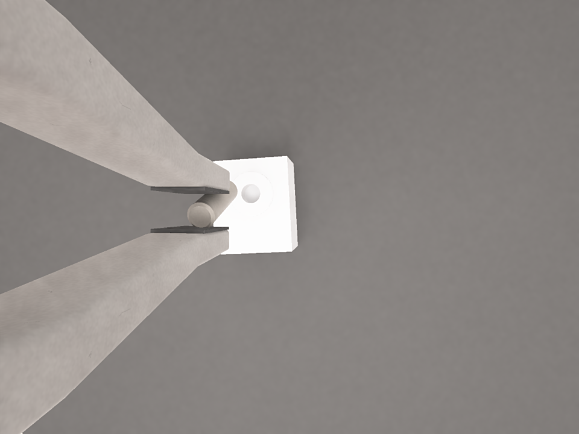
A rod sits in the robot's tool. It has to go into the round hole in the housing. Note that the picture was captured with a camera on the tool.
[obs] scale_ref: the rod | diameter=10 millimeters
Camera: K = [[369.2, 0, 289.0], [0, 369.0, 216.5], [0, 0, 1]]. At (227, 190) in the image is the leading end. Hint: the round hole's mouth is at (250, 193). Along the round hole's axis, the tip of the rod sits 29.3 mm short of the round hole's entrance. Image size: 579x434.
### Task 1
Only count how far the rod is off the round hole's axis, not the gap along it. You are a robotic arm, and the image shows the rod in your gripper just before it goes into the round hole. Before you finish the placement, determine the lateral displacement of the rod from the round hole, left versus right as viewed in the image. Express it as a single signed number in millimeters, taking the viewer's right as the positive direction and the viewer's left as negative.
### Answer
-3.8 mm
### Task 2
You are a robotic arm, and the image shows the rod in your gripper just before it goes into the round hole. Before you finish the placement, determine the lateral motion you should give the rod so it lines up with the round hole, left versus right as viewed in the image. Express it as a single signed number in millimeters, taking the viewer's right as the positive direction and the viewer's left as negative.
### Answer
+3.8 mm
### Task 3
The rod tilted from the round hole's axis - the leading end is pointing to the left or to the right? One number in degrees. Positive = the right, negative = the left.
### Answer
-1
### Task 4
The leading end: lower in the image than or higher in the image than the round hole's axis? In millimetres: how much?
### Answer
Higher, 0.2 mm
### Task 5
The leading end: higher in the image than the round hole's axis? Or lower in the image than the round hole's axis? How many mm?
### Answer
Higher, 0.2 mm
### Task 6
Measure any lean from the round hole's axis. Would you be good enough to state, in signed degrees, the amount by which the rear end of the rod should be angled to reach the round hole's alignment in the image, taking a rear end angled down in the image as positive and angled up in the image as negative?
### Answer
-18°
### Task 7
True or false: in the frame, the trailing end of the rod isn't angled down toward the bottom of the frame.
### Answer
False
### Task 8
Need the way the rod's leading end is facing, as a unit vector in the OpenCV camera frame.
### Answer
[0.10, -0.32, 0.94]
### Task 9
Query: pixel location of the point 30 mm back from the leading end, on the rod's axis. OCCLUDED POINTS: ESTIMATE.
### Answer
(205, 211)
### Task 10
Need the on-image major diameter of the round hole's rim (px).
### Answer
20 px
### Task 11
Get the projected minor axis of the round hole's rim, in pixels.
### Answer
19 px
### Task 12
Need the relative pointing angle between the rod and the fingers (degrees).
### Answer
18°
